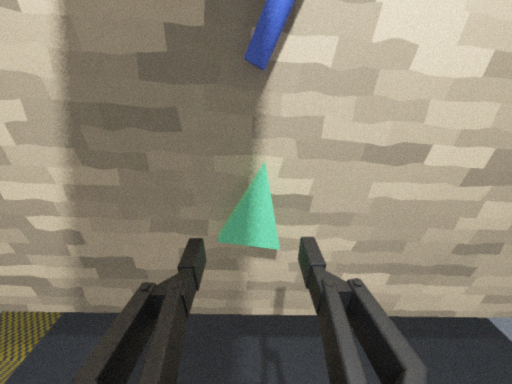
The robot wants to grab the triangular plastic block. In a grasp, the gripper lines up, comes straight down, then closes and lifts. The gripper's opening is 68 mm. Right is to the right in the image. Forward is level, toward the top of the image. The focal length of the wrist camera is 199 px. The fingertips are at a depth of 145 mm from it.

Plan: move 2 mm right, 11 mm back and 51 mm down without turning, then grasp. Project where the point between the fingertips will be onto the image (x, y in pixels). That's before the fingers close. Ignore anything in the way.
(253, 220)

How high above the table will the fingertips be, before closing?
9 mm

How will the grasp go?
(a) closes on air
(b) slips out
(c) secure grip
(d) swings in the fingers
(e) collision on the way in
c

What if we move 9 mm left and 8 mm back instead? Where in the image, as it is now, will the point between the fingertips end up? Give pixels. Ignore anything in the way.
(239, 257)

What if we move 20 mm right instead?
(279, 248)

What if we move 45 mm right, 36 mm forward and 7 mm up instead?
(324, 211)

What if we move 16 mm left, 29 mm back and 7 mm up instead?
(231, 285)
